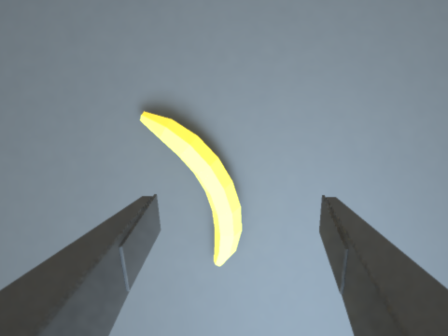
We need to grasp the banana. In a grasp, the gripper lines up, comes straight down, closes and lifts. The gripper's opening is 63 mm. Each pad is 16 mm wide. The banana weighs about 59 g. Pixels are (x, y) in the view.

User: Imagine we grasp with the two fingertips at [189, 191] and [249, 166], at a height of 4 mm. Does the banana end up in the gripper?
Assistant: Yes
